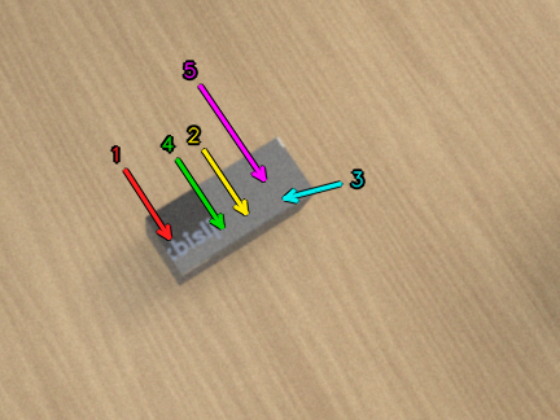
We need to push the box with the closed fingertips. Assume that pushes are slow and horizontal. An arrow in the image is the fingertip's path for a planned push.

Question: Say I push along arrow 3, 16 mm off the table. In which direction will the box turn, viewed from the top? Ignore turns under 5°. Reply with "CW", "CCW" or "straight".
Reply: straight
